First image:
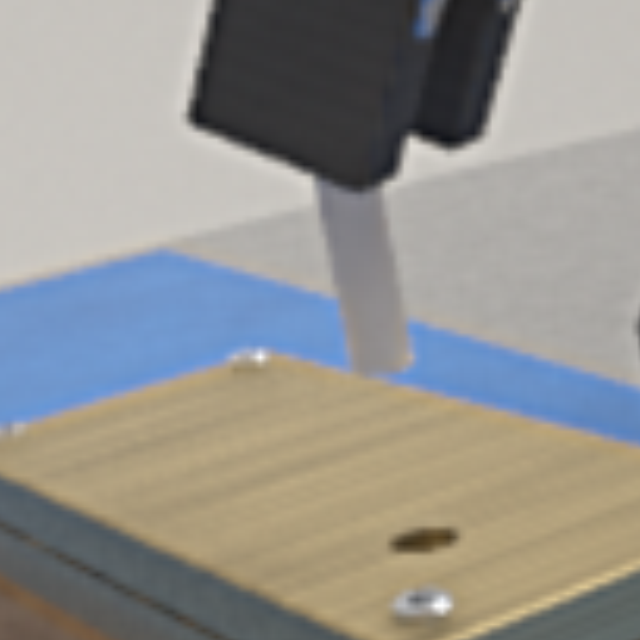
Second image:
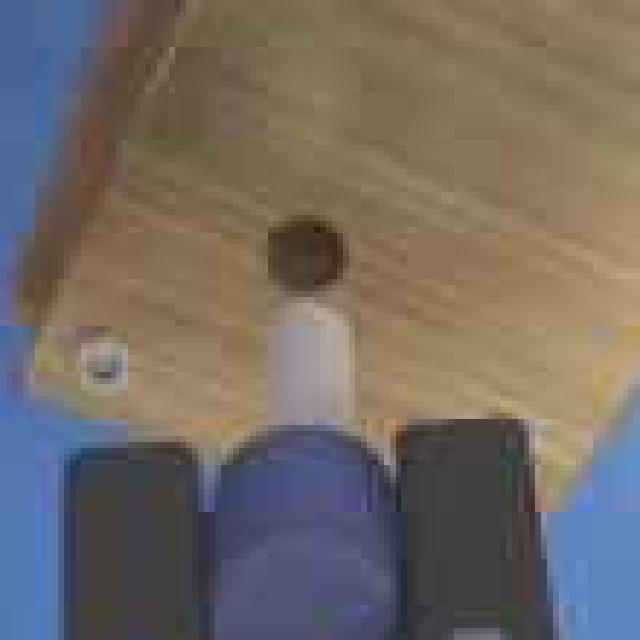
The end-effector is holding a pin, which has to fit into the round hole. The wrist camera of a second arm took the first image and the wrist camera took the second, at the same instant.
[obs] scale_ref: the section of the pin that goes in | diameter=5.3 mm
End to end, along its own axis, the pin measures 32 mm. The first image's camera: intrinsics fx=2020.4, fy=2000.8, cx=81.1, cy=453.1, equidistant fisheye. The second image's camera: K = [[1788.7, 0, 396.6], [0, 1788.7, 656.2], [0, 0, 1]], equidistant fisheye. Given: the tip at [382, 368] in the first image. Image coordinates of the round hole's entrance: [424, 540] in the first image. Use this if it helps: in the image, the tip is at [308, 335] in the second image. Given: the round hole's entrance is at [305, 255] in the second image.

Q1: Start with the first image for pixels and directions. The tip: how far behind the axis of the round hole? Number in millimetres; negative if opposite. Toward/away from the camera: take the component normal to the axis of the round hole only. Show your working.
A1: The first image: tip at [382, 368], round hole at [424, 540]
The second image: tip at [308, 335], round hole at [305, 255]
Let g be the gap along the axis, d the offset away from the first image's camera, and s the offset to the right in the first image
s ≈ -1.3 mm
In the first image it looks 14.6 mm out along the axis: 0.94 g + 0.34 d = 14.6
In the second image it looks 0.1 mm across the axis (right is positive): 0.86 d + 0.52 s = 0.1
Solving: g = 15.2 mm, d = 0.9 mm
Answer: 0.9

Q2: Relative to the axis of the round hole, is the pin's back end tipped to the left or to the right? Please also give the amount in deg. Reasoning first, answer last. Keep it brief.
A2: Tip at [382, 368]
10 mm back along its center line: [360, 252]
If it were straight, that would be at [364, 251]
The difference has a component of 3.6 px to the left
At about 12.32 px/mm, that's 3.6 / 12.32 = 0.3 mm
Its back end leans asin(0.3 / 10) = 2° that way, so its tip points to the right
Answer: 2° left
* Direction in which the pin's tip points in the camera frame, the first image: [0.22, 0.94, 0.27]
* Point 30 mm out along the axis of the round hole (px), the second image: [309, 483]
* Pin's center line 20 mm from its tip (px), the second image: [305, 503]
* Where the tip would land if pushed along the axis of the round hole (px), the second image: [306, 235]
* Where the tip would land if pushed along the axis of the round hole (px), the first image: [408, 539]
